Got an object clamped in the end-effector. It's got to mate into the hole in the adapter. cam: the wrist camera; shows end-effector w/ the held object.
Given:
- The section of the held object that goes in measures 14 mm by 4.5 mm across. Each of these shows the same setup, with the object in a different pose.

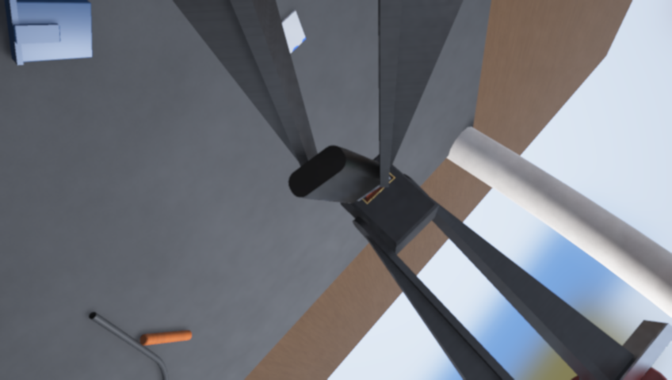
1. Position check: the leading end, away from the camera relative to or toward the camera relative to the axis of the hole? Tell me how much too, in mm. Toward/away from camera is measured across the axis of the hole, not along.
5 mm toward
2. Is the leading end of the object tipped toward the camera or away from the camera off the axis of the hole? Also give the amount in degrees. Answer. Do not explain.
17° away
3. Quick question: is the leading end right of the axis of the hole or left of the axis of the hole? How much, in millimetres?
2 mm left
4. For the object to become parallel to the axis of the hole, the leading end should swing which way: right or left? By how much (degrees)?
18° left
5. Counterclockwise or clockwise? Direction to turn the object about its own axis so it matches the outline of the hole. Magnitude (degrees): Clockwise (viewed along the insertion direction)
15° counterclockwise
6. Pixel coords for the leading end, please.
(371, 184)
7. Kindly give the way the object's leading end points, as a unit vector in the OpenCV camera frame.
[0.39, 0.06, 0.92]
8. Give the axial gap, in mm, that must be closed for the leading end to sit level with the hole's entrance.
13 mm

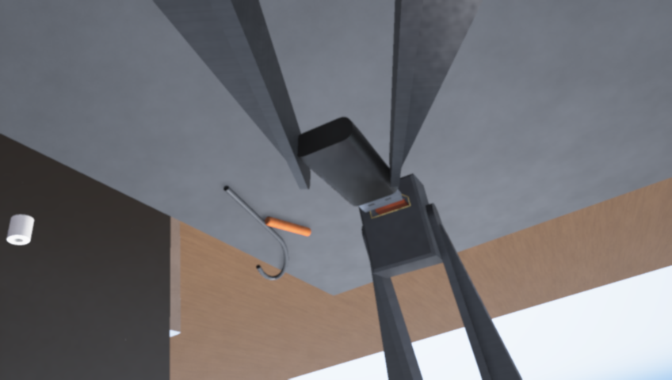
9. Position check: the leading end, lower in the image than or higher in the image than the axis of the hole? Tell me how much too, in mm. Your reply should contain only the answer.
0 mm
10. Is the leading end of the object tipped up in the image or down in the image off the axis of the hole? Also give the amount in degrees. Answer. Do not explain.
6° down
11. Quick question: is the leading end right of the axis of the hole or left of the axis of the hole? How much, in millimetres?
0 mm
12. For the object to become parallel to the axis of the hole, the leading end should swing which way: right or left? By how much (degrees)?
1° left
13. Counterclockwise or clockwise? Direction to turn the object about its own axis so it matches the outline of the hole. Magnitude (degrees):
0°
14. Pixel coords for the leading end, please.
(382, 200)
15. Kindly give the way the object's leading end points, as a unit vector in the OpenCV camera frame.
[0.44, 0.39, 0.81]
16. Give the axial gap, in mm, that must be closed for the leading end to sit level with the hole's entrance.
6 mm

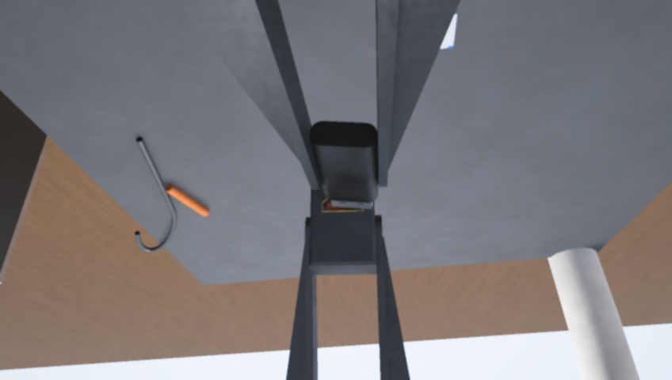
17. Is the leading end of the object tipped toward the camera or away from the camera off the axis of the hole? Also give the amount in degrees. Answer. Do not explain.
1° toward
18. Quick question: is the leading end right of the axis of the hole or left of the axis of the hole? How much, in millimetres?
4 mm right
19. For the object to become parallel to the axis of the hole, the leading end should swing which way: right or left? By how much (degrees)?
0°
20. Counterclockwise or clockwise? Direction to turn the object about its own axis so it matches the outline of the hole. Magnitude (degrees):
6° counterclockwise
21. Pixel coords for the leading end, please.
(352, 202)
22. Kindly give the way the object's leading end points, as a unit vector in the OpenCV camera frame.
[0.09, 0.41, 0.91]
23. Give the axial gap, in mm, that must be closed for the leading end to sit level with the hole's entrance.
2 mm

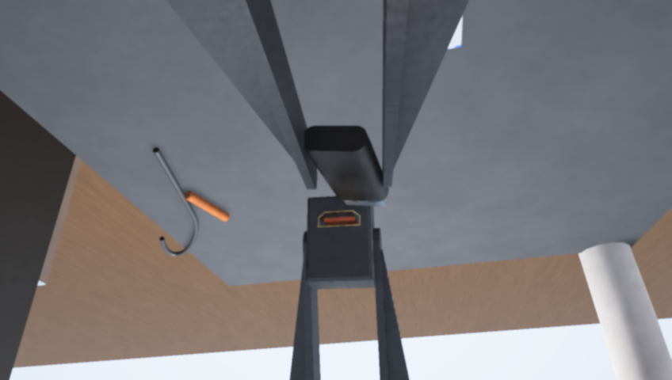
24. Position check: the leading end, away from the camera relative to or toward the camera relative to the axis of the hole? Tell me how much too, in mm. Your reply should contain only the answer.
2 mm away
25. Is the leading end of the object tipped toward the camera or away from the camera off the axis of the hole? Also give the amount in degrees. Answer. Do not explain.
2° toward
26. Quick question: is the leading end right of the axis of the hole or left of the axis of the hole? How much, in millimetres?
12 mm right
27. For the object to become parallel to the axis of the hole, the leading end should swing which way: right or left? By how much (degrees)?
5° left
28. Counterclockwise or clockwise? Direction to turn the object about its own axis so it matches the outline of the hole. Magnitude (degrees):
8° counterclockwise
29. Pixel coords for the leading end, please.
(366, 200)
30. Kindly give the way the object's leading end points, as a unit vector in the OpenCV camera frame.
[0.25, 0.37, 0.89]
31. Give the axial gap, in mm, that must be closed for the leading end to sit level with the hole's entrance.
2 mm
